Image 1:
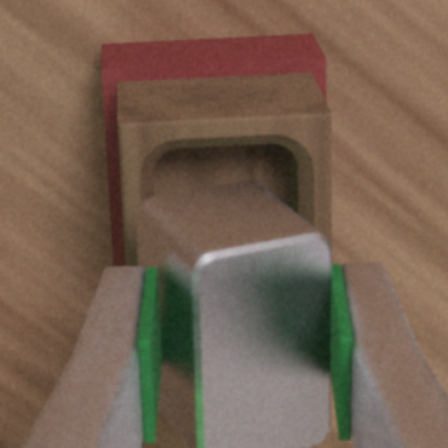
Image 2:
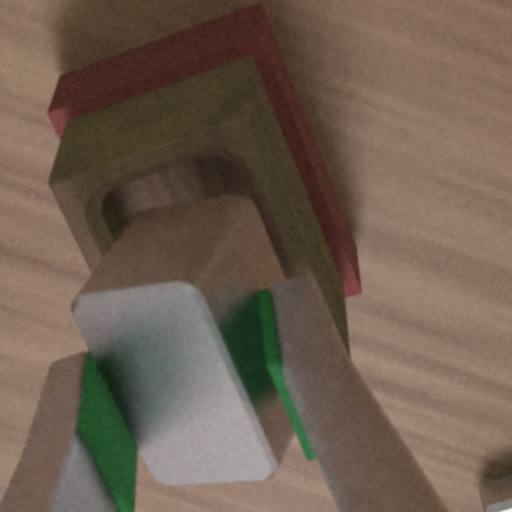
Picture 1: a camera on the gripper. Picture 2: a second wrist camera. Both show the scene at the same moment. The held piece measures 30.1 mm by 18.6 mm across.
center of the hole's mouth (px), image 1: (229, 256)
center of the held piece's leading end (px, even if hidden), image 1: (202, 289)
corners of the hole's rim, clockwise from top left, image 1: (152, 154), (299, 146), (301, 353), (162, 360)
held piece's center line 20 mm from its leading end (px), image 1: (262, 351)
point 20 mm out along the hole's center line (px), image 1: (241, 316)
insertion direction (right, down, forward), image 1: [-0.04, -0.34, 0.94]
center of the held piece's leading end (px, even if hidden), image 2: (228, 294)
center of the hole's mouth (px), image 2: (202, 274)
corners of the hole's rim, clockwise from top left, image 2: (90, 201), (230, 154), (310, 344), (177, 384)
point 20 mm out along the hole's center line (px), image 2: (196, 352)
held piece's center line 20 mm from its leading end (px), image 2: (176, 386)
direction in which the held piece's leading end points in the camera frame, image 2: [0.38, -0.53, 0.76]
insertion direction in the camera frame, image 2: [0.09, -0.47, 0.88]
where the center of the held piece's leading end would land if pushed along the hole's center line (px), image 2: (230, 261)
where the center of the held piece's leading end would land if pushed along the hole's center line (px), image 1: (198, 262)
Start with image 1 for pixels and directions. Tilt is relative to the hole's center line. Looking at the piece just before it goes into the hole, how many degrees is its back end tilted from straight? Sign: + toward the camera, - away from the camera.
-3.6°
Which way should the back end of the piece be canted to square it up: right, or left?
It should be canted left.
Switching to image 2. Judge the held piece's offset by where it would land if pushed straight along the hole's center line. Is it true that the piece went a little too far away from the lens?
No
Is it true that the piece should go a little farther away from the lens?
Yes
